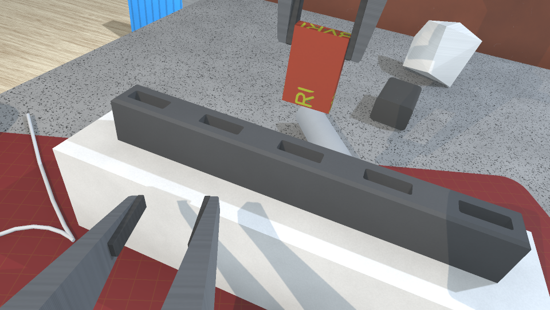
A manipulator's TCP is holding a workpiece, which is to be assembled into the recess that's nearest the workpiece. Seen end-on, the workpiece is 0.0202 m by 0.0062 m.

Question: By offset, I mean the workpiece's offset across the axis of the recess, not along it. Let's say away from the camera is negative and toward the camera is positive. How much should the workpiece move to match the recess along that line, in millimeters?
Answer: -3 mm
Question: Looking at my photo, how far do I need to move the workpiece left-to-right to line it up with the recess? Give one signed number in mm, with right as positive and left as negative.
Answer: +2 mm
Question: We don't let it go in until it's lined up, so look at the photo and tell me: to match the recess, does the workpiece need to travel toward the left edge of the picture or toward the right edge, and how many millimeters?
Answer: Toward the right edge, 2 mm
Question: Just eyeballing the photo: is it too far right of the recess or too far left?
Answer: It's too far left.
